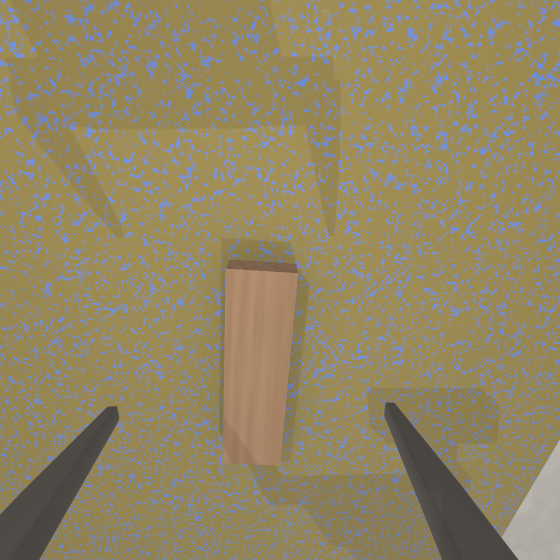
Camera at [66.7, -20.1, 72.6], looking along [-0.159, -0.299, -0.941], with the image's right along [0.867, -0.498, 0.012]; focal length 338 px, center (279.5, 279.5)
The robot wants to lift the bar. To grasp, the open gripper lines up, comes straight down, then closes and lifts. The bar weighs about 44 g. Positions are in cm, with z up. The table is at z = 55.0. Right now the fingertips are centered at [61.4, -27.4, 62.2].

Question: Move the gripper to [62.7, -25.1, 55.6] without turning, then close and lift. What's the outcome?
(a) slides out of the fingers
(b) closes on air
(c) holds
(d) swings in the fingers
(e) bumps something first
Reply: c
